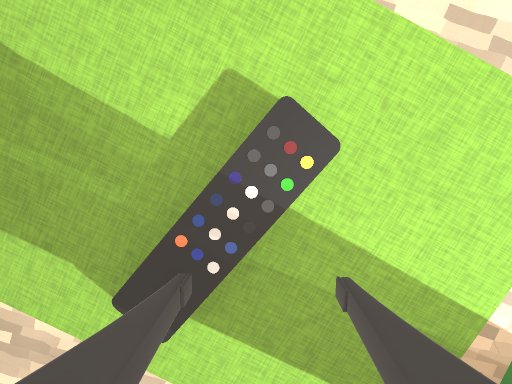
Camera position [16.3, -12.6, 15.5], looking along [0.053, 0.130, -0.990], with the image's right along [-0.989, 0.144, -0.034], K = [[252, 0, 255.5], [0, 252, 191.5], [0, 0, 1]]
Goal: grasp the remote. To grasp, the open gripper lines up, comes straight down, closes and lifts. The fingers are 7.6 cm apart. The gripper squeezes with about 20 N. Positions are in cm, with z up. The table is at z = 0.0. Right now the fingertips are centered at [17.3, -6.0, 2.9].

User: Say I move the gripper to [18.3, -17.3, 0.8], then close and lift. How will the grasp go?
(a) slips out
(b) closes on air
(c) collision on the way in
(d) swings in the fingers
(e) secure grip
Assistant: b
